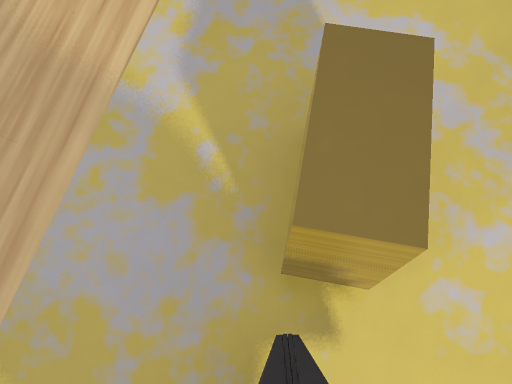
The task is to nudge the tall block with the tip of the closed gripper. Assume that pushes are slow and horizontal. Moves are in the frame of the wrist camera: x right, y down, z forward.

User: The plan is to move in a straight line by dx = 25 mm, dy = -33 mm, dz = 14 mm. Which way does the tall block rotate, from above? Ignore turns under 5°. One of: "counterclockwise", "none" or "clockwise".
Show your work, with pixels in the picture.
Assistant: The push goes from (287, 341) to (350, 239).
In the picture, it goes mostly up.
The center of mass is at (349, 169). Projected to the push's height, it's at (339, 189).
The push's line passes right of the center of mass.
Pushing up, right of the center of mass, turns it counterclockwise.
Answer: counterclockwise
